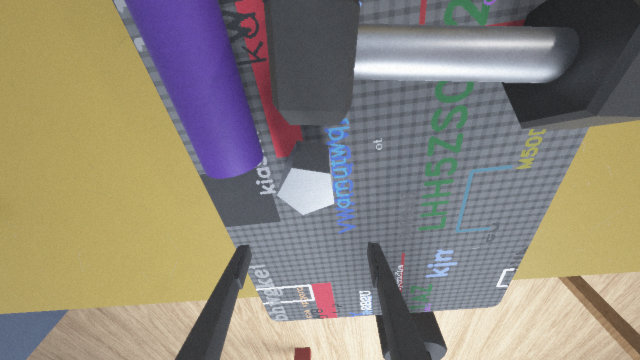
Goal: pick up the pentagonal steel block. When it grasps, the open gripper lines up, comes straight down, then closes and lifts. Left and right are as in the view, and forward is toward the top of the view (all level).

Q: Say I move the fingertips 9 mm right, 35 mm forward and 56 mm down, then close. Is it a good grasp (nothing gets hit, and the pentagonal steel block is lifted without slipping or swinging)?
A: No.
